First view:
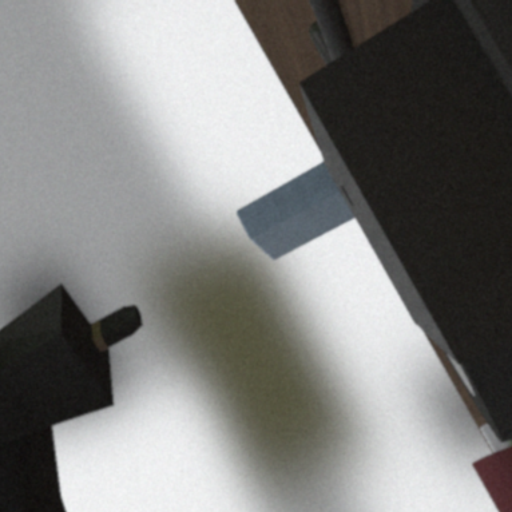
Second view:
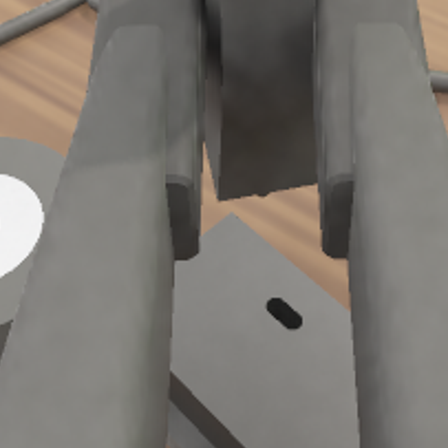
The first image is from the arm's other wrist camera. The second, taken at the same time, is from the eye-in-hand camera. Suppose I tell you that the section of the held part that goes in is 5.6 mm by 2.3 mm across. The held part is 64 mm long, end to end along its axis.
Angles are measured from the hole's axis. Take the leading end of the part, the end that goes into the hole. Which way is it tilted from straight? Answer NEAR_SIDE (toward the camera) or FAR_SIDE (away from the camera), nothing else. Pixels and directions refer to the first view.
FAR_SIDE
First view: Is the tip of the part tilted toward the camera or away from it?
away
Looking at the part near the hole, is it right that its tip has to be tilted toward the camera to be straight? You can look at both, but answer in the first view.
Yes
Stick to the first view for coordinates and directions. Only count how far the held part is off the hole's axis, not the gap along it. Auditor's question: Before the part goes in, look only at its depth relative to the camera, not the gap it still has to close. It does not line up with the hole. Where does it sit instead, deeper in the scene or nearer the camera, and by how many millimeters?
Deeper in the scene, 2.6 mm
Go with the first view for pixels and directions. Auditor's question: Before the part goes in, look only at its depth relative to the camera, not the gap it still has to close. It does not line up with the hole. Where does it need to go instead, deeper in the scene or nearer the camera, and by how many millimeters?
Nearer the camera, 2.6 mm
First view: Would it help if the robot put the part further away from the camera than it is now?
No
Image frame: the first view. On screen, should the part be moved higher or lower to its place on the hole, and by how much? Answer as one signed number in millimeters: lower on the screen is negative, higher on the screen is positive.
+0.7 mm
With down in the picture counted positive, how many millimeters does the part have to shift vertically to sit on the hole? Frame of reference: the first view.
-0.7 mm
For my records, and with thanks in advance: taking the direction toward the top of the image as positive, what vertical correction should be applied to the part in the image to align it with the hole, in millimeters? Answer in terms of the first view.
+0.7 mm
